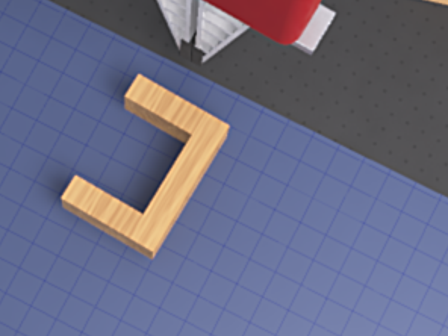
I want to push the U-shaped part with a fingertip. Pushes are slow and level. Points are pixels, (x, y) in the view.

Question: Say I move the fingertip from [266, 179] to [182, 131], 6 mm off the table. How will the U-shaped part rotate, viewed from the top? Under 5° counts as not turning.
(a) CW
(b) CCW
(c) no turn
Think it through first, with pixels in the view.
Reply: In the view, it goes mostly left.
The center of mass is at [155, 173].
The push's line passes above the center of mass.
Pushing left, above the center of mass, turns it counterclockwise.
Answer: b
